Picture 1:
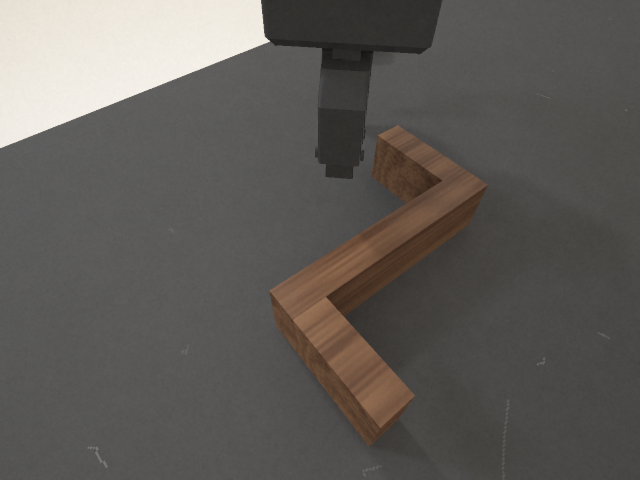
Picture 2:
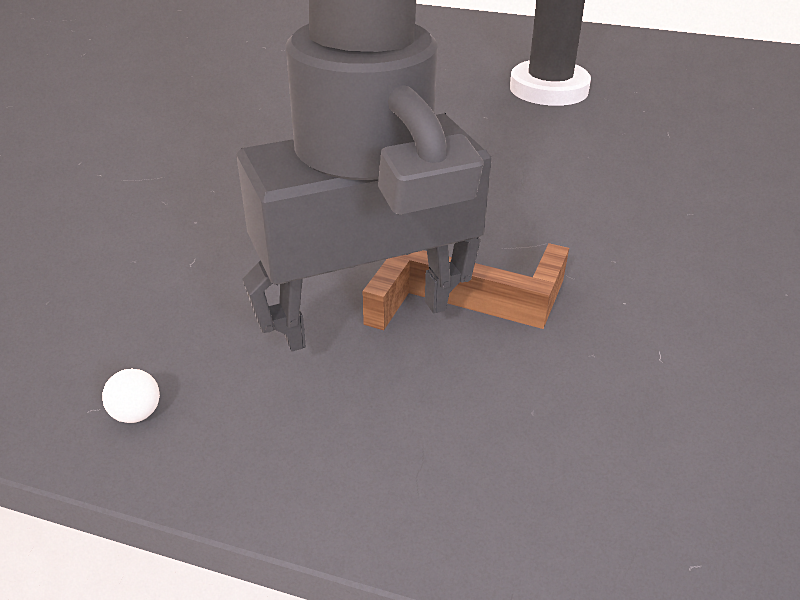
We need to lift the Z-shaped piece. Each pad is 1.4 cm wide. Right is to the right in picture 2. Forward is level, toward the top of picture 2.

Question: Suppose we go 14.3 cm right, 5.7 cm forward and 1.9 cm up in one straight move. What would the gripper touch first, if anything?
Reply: Nothing
